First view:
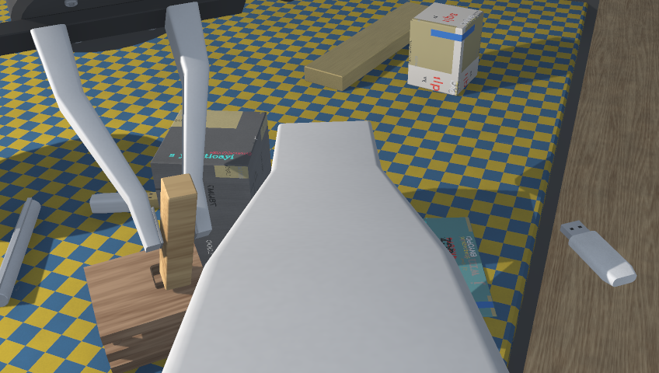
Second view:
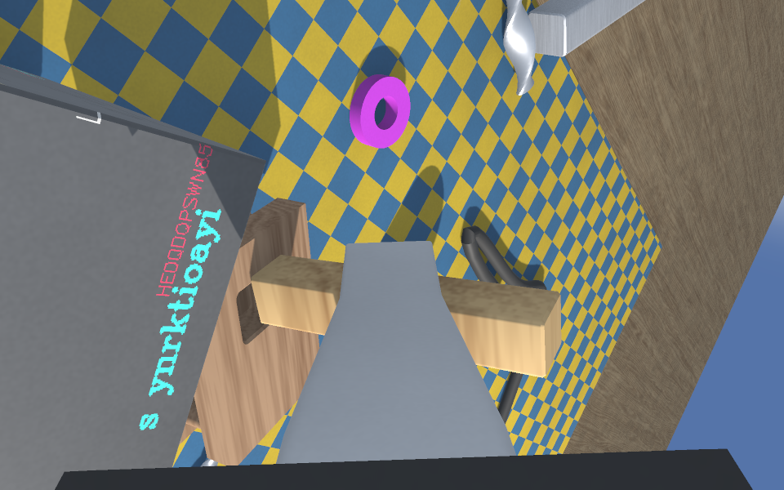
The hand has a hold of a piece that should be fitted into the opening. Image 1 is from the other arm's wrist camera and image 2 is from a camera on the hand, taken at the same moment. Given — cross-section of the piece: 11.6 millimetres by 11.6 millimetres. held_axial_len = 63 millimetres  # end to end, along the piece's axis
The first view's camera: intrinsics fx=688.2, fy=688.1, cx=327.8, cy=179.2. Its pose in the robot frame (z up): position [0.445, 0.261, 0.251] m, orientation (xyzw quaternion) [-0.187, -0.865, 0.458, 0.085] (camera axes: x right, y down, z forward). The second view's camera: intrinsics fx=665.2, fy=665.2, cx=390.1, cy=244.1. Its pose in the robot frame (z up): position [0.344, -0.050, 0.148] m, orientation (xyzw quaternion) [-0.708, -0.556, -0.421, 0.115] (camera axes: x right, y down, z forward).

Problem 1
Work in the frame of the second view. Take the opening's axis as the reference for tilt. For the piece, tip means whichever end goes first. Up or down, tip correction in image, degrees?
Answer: Up 4°
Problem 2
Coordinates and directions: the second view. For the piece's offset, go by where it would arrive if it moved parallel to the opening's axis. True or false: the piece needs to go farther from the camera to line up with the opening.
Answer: False
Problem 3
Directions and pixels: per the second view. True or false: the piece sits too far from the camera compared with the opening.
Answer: True
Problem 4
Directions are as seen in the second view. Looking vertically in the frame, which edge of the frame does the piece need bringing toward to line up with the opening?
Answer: The bottom edge
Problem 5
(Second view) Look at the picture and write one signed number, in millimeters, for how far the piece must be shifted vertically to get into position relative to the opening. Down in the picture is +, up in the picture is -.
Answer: +4.3 mm
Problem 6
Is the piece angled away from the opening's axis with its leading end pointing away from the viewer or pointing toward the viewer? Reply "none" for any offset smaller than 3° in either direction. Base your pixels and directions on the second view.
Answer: away
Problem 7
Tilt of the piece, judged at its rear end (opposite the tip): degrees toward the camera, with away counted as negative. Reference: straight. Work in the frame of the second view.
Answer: 4°
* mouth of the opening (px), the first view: (167, 273)
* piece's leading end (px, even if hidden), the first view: (175, 277)
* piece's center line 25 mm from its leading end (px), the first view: (176, 244)
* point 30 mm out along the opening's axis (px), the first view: (161, 235)
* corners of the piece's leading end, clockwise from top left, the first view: (160, 271), (183, 265), (190, 284), (166, 290)
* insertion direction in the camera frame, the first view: [-0.09, 0.64, 0.76]
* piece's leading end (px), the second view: (270, 288)
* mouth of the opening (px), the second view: (259, 305)
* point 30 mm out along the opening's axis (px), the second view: (380, 340)
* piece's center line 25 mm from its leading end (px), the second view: (368, 304)
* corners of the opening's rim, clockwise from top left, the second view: (237, 295), (272, 268), (278, 314), (245, 343)
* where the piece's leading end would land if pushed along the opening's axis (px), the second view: (267, 287)
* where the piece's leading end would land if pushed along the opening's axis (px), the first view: (175, 278)
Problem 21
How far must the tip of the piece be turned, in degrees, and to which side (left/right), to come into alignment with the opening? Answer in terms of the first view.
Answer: 6 degrees, right
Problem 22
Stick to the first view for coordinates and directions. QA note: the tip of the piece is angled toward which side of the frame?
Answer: Left
